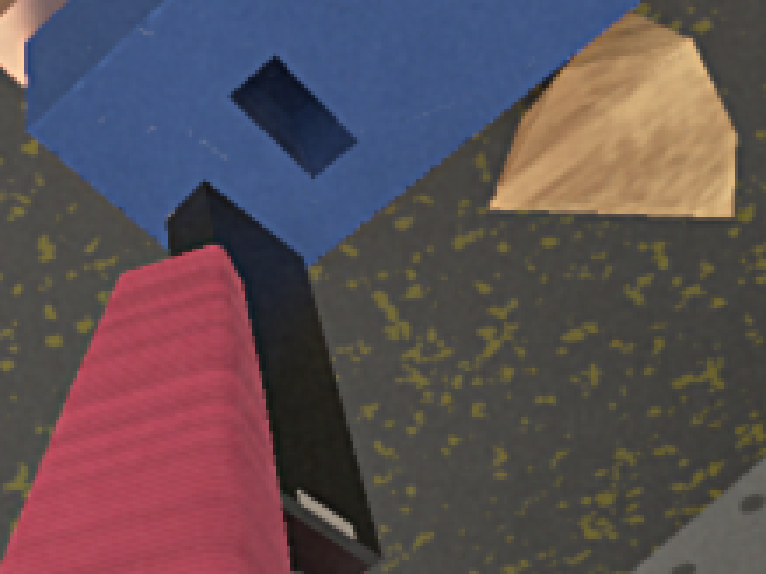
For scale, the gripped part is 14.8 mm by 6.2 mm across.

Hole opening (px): [294, 119]
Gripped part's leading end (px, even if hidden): [235, 235]
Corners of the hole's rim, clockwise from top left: [228, 96], [275, 54], [358, 141], [313, 179]
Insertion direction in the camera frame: [-0.13, -0.65, 0.75]
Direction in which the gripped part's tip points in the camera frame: [-0.09, -0.61, 0.79]
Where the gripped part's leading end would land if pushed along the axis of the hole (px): [213, 143]
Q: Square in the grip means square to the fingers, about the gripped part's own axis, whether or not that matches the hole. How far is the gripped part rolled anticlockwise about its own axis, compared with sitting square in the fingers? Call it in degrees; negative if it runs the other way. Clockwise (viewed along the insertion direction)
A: 24
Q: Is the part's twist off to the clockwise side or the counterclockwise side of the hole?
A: counterclockwise
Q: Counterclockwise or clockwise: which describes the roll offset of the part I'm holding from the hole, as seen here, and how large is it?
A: Counterclockwise, 5°.
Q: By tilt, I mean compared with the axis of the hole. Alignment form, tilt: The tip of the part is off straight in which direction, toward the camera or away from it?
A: The tip is off straight by 4° away from the camera.
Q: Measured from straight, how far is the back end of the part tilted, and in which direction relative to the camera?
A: 4°, toward the camera
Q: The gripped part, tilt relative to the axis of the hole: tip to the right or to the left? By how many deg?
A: Right, 1°
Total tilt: 4°
